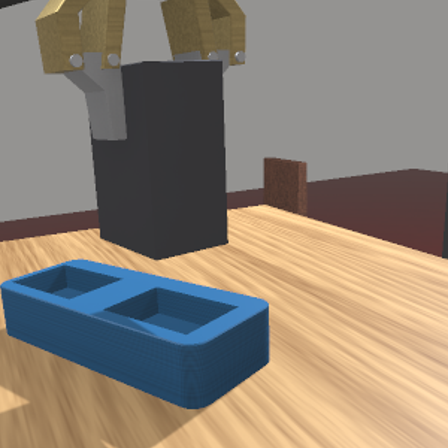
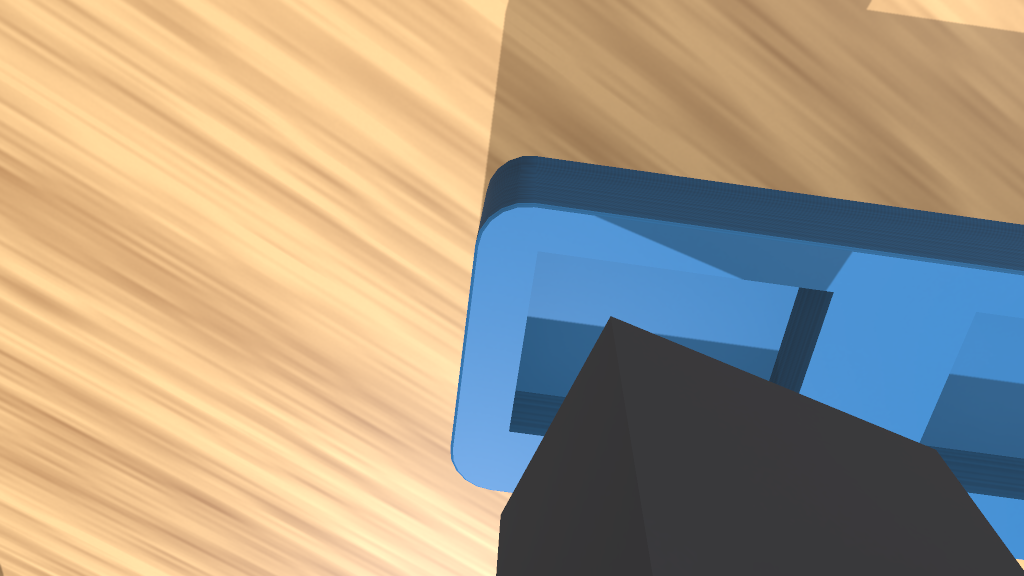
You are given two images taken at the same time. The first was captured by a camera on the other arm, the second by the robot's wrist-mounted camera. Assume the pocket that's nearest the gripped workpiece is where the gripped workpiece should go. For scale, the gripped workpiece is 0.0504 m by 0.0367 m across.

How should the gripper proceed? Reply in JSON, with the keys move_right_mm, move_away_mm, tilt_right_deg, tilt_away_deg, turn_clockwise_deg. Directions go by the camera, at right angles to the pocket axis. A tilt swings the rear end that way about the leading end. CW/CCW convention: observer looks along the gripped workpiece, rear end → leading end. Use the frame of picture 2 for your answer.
{"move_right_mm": -2.4, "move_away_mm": -1.3, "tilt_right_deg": 0, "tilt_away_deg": 0, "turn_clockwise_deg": -16}
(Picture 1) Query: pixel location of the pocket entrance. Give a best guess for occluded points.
(169, 308)
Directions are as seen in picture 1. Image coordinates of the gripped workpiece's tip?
(161, 241)
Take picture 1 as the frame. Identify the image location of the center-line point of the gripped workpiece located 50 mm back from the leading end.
(154, 128)
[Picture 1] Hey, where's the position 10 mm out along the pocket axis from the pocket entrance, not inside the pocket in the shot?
(168, 287)
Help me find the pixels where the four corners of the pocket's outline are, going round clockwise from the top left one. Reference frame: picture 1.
(102, 309), (156, 287), (238, 306), (186, 334)
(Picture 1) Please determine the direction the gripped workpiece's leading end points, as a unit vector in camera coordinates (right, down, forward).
[0.06, 0.96, 0.27]
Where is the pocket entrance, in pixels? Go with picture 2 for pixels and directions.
(662, 365)
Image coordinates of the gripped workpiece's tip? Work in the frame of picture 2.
(710, 481)
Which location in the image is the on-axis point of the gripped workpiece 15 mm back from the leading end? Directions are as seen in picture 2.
(732, 557)
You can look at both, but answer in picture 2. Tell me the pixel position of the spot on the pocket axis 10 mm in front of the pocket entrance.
(670, 395)
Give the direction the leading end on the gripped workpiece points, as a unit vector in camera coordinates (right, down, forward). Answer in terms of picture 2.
[0.04, -0.43, 0.90]
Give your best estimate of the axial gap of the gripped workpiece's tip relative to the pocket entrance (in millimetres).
32 mm
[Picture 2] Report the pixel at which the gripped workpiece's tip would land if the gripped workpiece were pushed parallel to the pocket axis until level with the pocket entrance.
(677, 368)
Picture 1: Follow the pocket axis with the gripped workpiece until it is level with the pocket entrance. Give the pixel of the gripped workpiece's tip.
(165, 306)
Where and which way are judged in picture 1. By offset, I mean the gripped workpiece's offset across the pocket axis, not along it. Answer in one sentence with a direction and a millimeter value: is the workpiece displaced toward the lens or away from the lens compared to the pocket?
It is displaced 2 mm away from the lens.
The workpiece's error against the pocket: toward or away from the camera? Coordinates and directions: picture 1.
Away
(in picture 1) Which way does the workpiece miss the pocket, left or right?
left
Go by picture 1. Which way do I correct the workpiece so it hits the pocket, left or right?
right
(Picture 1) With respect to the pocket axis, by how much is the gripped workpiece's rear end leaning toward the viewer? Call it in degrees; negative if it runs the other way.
0
